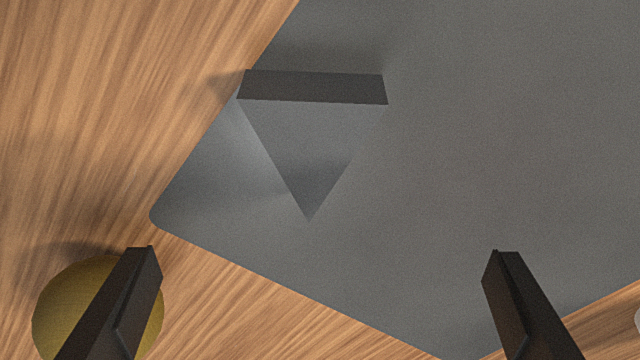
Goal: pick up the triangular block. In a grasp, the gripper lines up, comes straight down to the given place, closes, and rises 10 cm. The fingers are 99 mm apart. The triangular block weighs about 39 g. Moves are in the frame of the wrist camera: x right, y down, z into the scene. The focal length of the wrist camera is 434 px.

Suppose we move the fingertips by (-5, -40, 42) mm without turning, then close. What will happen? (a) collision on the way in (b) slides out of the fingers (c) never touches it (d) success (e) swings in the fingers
d

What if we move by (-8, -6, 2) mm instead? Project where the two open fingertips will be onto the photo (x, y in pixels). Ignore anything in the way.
(136, 241) and (458, 245)

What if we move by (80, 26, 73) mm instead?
(385, 288) and (596, 290)

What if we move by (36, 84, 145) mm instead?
(300, 350) and (455, 353)
